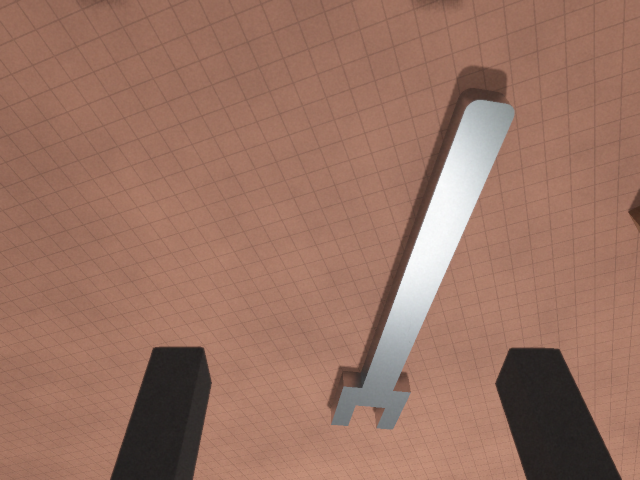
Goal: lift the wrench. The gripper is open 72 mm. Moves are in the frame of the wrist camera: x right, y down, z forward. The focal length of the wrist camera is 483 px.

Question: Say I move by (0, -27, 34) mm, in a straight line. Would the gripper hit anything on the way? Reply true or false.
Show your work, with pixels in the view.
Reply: Path of the gripper's tip: (355, 361) to (346, 248)
Height above the table: 84 mm to 41 mm
Nothing is in the way.
Answer: false

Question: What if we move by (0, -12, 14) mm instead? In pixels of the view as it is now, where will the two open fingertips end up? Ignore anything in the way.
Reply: (221, 305) and (480, 306)

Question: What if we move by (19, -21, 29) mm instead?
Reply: (293, 268) and (527, 269)
